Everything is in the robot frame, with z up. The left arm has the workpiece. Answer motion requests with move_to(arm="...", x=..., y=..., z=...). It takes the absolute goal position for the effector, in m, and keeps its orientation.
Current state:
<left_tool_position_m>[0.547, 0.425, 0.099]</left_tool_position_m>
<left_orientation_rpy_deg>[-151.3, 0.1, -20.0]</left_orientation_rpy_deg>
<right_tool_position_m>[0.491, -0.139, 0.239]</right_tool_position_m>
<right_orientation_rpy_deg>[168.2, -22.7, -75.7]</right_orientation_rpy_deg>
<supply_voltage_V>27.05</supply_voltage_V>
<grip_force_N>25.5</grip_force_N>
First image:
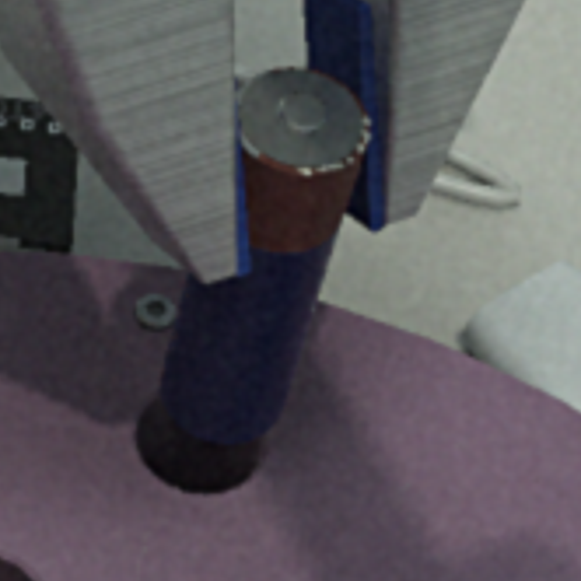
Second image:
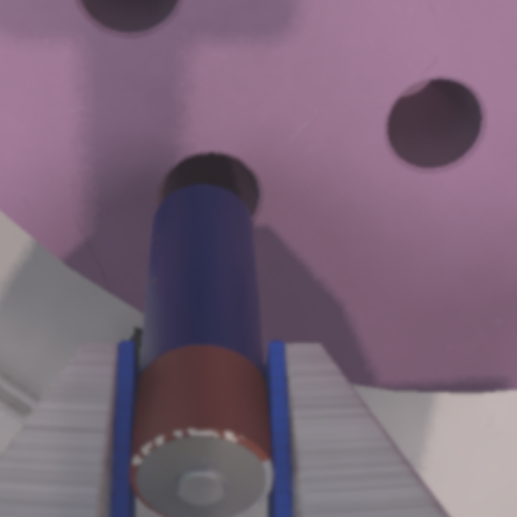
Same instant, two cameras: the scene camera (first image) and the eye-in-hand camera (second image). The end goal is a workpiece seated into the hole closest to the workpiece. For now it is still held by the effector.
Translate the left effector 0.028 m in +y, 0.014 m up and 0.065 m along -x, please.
move_to(arm="left", x=0.482, y=0.453, z=0.113)
